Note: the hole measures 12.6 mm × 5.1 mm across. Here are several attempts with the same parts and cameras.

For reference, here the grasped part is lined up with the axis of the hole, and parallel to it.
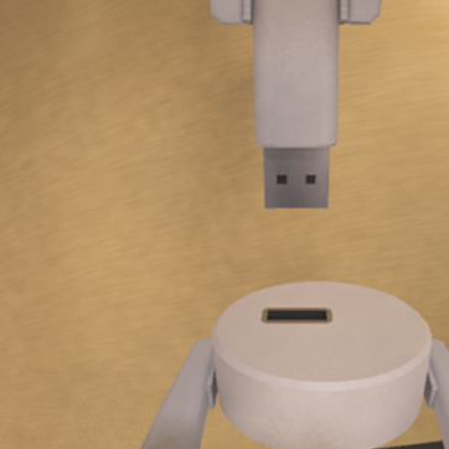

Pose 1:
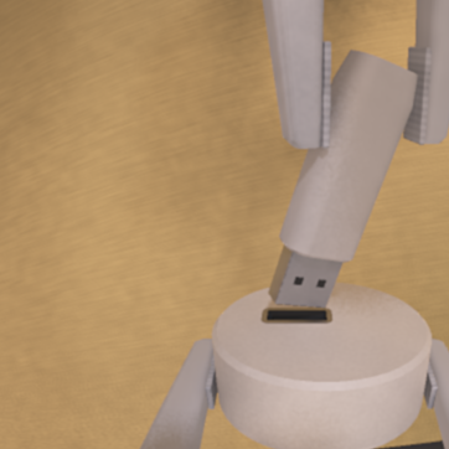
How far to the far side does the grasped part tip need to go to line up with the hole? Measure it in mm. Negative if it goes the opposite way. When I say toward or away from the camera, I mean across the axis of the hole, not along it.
0

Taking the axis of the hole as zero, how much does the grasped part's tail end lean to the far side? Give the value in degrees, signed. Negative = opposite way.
-0.6

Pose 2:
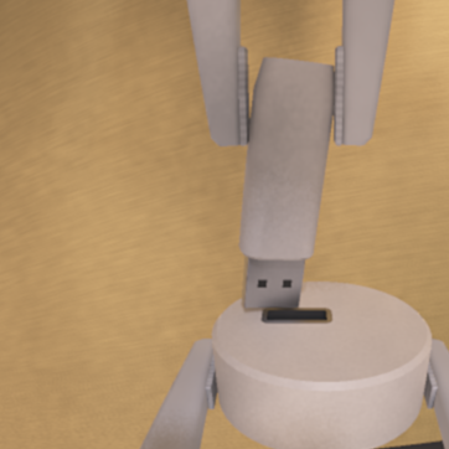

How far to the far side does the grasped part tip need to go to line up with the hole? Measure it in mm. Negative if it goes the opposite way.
-4

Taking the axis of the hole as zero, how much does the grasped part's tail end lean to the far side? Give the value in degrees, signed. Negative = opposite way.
-1.3

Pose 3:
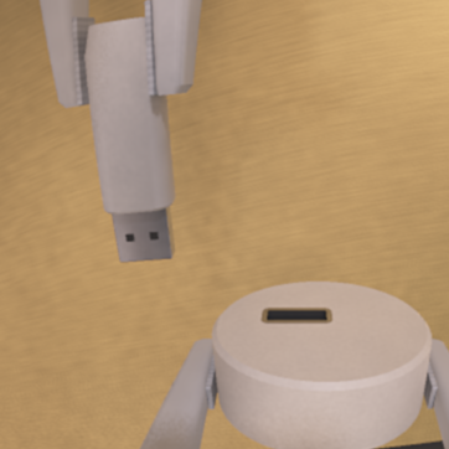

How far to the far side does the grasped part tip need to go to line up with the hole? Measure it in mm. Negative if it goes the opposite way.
-12

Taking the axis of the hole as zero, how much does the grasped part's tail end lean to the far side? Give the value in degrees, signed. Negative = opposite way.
-4.1
